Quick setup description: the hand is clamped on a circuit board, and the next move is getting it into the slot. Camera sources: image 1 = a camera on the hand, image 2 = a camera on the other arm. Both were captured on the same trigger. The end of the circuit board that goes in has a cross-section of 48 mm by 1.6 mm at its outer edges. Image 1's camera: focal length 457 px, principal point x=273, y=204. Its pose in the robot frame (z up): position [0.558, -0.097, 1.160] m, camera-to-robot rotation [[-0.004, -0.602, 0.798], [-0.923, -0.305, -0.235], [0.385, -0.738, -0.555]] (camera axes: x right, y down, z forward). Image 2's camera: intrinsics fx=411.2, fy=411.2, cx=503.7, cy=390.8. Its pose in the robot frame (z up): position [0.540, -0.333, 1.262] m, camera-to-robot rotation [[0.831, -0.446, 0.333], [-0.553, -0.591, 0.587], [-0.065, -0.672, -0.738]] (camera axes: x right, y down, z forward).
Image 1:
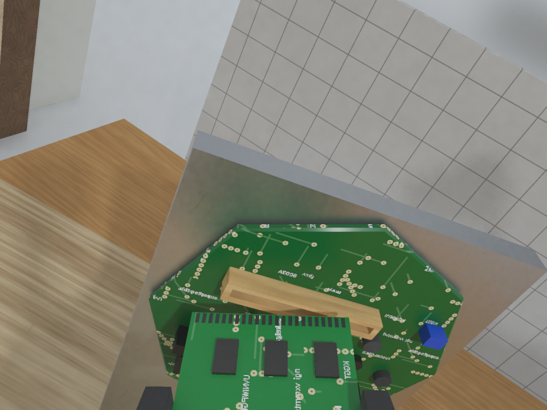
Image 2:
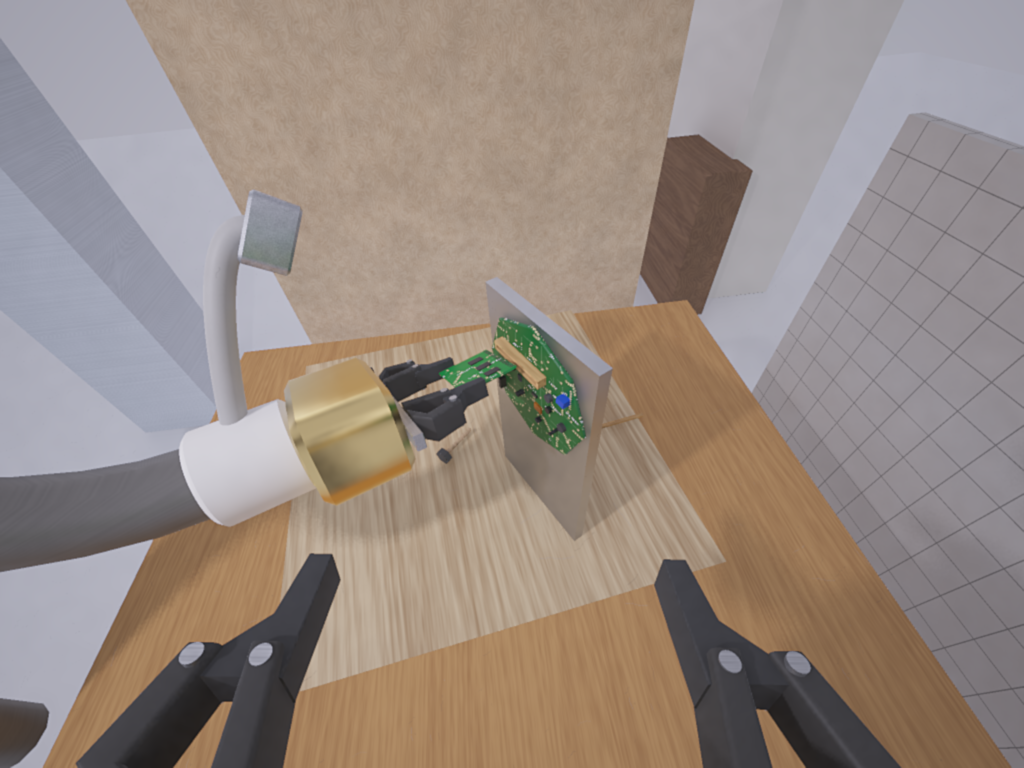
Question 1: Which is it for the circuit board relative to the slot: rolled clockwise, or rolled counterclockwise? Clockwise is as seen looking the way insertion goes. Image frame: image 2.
counterclockwise

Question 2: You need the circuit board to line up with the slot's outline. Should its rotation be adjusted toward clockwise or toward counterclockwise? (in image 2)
It should be adjusted toward clockwise.

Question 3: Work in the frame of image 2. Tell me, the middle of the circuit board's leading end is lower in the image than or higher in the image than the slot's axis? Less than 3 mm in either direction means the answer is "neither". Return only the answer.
higher

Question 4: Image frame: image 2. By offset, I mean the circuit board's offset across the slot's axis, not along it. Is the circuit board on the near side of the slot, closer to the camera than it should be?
No

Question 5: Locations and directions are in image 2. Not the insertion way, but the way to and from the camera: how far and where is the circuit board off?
7.8 mm too far from the camera

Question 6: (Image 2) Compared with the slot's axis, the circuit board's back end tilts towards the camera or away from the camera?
away

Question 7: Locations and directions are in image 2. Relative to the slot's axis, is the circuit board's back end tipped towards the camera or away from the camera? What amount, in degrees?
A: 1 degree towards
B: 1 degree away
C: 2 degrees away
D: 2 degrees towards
C
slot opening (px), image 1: x=304, y=313
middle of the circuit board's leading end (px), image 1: x=270, y=315
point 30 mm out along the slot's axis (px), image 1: x=310, y=401
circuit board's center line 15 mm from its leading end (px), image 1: x=268, y=359
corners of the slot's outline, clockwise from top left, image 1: x=232, y=289, x=374, y=328, x=369, y=334, x=228, y=296
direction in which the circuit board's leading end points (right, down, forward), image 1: [0.03, -0.62, 0.78]
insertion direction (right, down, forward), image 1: [0.00, -0.60, 0.80]
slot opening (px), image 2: x=515, y=363
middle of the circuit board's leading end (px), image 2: x=500, y=357
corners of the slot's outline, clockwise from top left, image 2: x=496, y=343, x=535, y=382, x=535, y=385, x=496, y=347
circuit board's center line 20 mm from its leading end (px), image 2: x=477, y=369
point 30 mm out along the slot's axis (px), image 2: x=479, y=382
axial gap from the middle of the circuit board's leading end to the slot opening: 0.48 cm
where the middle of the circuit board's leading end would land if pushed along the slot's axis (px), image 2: x=506, y=355
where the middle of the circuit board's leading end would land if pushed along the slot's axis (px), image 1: x=270, y=303
